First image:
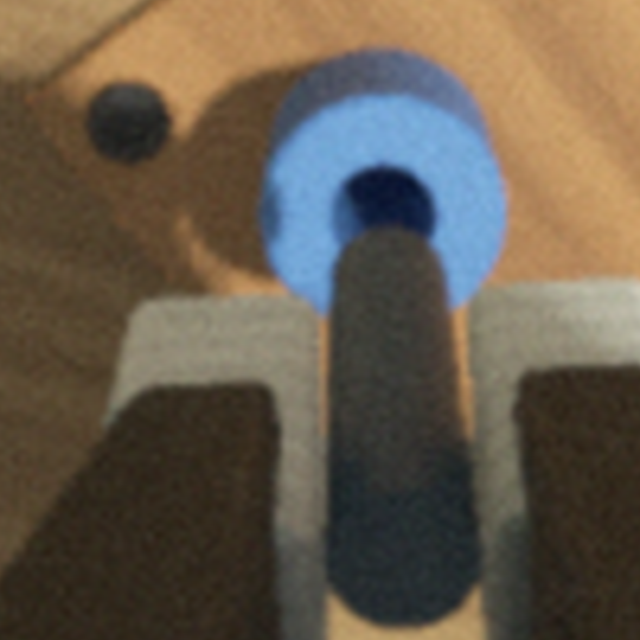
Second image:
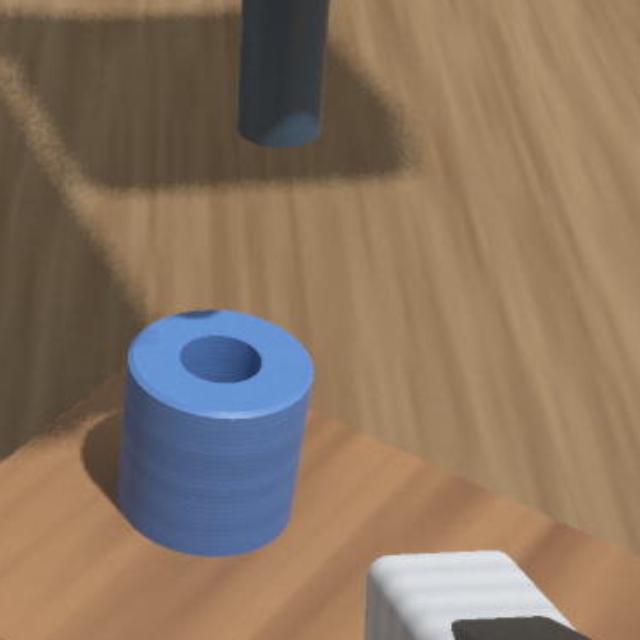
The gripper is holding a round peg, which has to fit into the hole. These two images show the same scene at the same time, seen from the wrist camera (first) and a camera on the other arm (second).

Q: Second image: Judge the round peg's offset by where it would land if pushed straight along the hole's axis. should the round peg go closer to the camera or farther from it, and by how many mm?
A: closer to the camera, 1.1 mm
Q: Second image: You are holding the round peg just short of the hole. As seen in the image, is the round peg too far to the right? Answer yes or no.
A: Yes
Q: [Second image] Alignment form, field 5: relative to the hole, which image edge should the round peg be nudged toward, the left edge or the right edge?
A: Left edge
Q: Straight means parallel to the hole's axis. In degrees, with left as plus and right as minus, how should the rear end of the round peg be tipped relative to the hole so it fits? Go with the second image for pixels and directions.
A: -4°
